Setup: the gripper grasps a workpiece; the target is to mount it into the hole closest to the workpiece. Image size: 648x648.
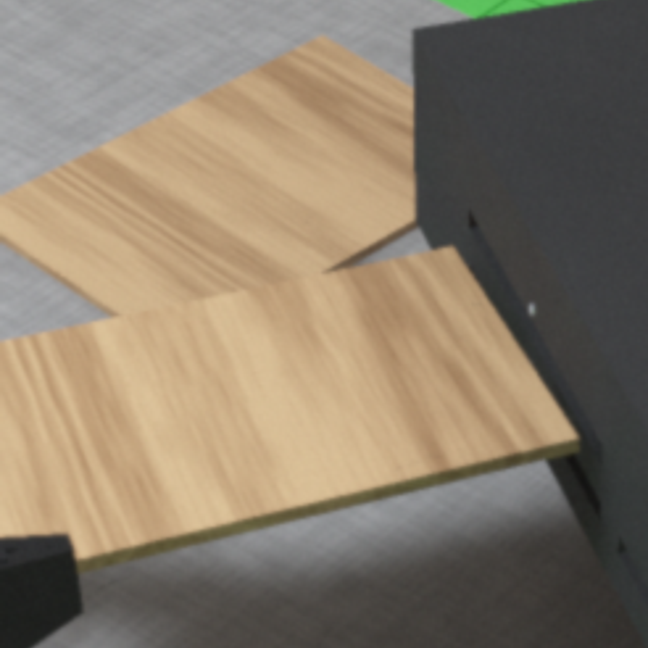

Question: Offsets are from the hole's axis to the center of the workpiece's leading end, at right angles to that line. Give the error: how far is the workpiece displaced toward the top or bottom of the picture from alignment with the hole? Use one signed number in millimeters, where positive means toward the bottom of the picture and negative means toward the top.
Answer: +1 mm
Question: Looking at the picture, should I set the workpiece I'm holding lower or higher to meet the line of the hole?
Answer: higher
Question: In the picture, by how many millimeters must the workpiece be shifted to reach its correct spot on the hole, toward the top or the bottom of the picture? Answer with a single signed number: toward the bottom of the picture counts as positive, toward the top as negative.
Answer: -1 mm
